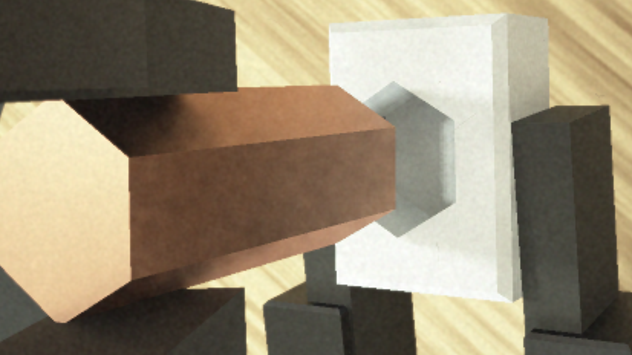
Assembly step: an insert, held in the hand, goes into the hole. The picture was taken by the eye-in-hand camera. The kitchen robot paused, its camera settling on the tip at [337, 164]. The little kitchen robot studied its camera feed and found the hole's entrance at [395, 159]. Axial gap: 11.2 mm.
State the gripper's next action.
Move the insert 0.11 cm down in the image and 0.62 cm closer to the camera. Then slide it straight in.
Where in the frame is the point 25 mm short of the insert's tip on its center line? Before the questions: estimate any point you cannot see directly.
[248, 178]
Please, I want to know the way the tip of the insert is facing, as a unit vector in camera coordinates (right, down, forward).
[0.44, -0.05, 0.90]
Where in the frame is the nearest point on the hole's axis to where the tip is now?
[363, 165]
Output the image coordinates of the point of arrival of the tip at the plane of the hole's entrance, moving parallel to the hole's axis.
[370, 158]
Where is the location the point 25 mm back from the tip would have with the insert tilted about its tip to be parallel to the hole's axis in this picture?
[247, 178]
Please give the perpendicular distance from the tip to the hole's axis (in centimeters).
0.63
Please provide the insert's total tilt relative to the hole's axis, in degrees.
0
